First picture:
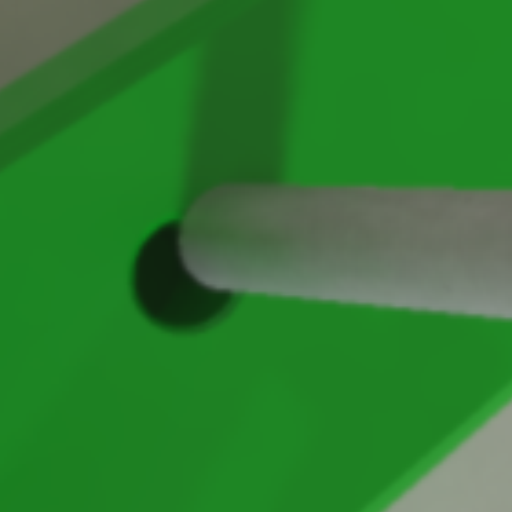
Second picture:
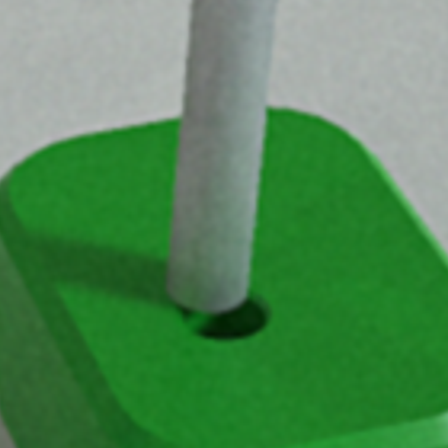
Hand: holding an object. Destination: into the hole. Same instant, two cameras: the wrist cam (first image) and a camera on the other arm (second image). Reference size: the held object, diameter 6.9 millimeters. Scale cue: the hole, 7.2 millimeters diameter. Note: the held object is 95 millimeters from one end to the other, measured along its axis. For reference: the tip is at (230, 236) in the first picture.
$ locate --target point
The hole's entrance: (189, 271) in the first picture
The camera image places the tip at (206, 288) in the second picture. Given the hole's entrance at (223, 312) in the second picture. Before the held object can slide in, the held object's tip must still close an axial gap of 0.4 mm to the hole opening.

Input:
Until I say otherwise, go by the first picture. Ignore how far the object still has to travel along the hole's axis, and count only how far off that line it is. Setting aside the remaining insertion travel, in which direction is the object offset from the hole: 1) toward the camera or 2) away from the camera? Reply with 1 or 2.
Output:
2
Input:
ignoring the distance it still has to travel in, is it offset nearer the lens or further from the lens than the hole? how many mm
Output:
further from the lens, 3 mm
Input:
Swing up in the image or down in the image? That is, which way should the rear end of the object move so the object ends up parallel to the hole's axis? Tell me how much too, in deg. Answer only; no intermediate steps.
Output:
Up, 3.6°
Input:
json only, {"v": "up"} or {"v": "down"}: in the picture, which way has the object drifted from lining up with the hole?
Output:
{"v": "up"}
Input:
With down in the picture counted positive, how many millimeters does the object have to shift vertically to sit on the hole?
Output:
2 mm
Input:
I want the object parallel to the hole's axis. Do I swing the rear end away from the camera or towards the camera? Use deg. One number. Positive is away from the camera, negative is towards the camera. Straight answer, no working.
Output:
-0.9
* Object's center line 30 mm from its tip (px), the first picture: (456, 250)
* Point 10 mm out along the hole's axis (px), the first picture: (254, 267)
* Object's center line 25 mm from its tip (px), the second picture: (230, 39)
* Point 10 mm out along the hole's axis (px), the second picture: (226, 215)
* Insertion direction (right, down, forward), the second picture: [0.06, 0.81, 0.59]
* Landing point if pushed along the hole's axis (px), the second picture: (206, 292)
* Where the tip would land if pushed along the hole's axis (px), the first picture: (227, 236)
